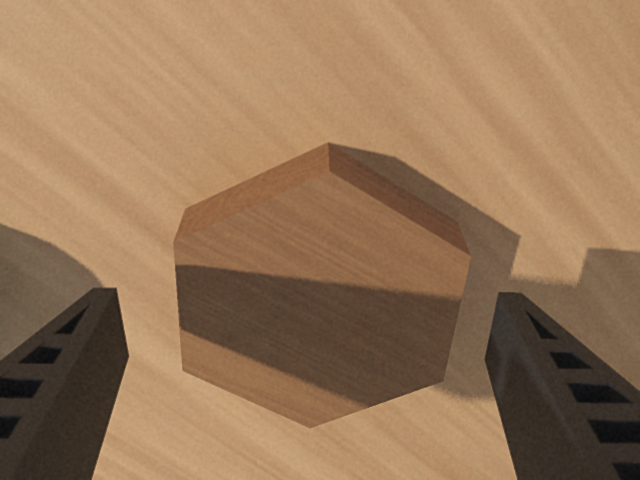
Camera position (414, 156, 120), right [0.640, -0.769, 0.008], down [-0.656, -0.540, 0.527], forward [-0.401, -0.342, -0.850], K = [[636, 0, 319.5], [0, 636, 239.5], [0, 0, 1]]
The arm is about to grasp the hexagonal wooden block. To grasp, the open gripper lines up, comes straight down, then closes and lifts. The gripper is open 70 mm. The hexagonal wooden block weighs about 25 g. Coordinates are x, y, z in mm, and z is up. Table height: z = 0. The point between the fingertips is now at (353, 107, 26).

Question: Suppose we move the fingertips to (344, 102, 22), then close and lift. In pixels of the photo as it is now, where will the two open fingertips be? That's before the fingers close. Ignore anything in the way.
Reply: (125, 349) and (469, 352)

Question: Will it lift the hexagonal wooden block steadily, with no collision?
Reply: No
